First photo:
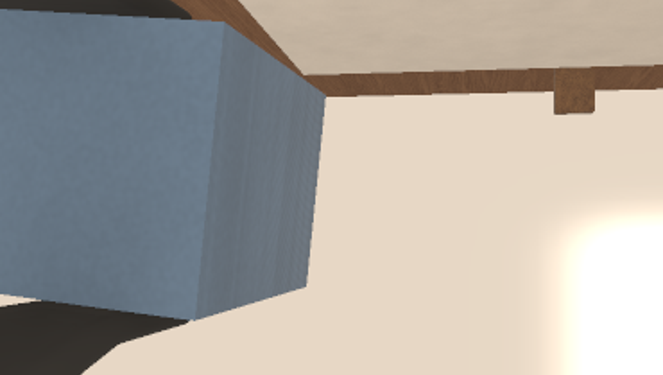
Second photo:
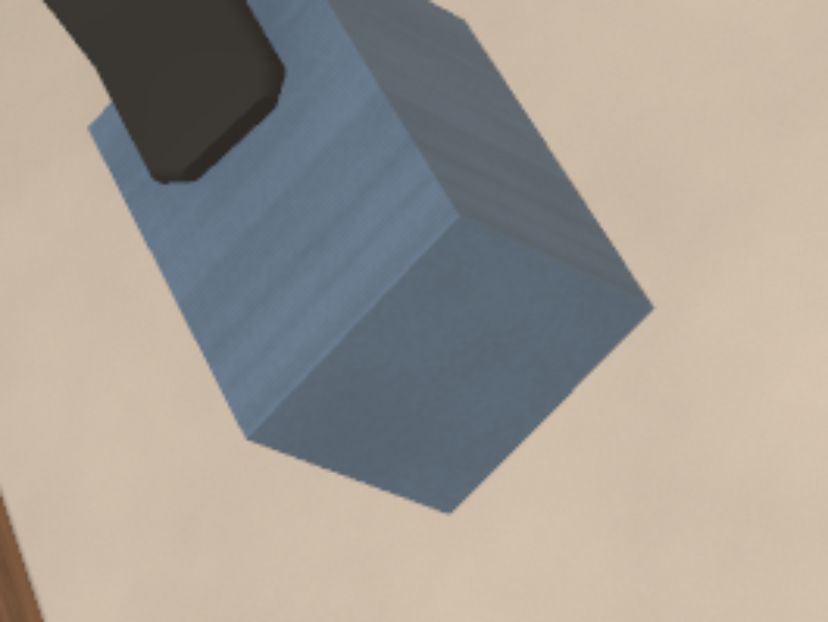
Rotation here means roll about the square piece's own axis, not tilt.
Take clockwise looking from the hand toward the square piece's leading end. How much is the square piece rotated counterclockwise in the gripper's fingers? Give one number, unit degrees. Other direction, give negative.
-6
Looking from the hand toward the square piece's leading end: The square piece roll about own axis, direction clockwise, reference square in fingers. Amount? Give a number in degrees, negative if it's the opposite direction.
6
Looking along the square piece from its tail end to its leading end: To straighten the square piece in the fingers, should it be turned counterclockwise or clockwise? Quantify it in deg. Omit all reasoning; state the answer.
6° counterclockwise
